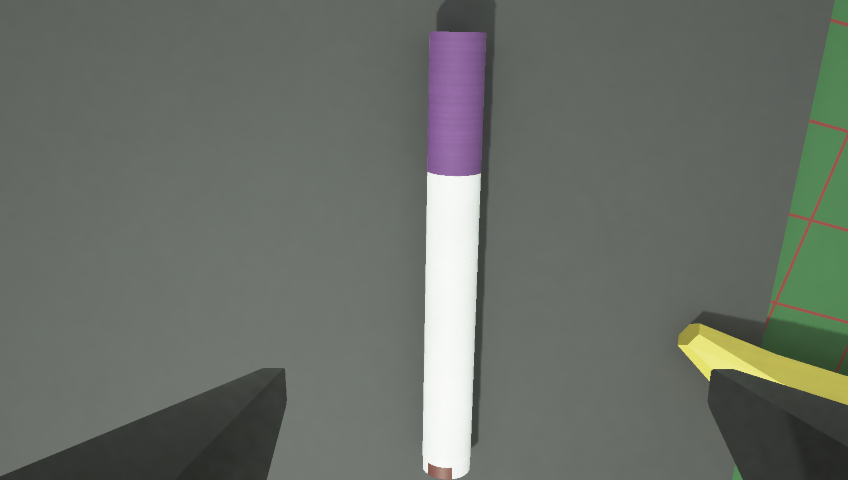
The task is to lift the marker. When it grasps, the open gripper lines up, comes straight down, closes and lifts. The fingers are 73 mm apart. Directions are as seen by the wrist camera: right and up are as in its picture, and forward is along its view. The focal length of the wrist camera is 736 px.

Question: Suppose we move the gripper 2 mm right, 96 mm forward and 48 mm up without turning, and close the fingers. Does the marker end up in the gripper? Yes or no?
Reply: Yes

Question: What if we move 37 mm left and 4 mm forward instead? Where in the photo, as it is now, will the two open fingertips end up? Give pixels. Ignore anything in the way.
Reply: (84, 380) and (494, 381)

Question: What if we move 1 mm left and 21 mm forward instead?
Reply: (300, 364) and (664, 365)

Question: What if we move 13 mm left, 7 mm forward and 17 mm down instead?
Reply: (223, 469) and (624, 471)

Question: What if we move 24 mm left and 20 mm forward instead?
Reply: (187, 364) and (550, 365)
